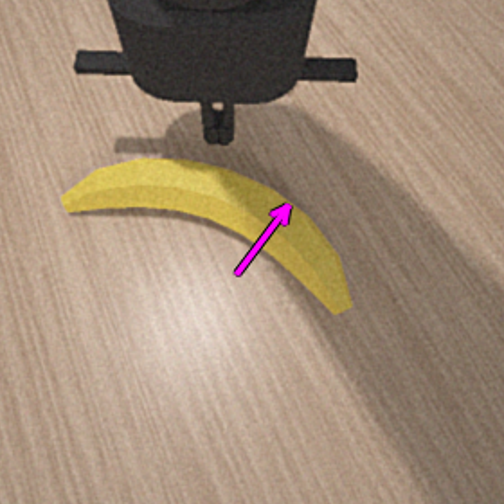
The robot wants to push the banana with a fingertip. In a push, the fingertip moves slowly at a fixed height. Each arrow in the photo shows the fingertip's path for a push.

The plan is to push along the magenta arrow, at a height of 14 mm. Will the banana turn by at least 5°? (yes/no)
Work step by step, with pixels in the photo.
The push goes from [237, 273] to [287, 207].
In the photo, it goes mostly up.
The center of mass is at [215, 207].
The push's line passes right of the center of mass.
Pushing up, right of the center of mass, turns it counterclockwise.
Answer: yes
